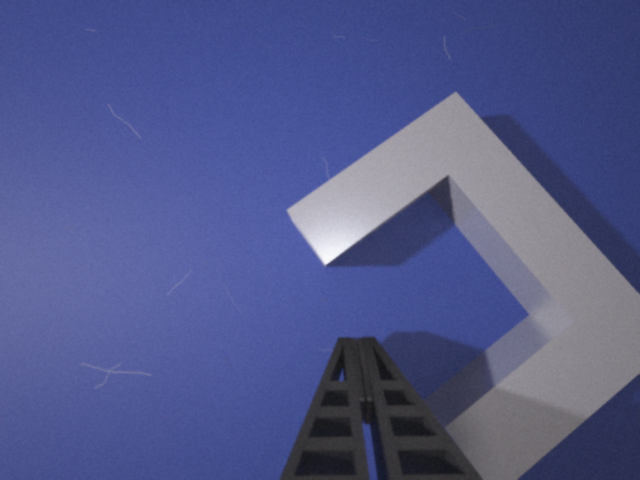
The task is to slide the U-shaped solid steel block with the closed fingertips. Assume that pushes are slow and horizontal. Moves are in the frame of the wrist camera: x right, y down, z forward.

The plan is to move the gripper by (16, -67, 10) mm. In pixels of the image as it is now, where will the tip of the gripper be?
(394, 156)

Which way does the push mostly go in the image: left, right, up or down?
up

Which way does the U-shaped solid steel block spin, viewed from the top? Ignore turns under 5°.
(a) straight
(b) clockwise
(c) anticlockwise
b

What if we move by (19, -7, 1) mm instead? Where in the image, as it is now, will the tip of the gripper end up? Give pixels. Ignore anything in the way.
(412, 327)

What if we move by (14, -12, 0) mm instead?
(398, 312)

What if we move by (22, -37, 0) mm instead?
(420, 237)
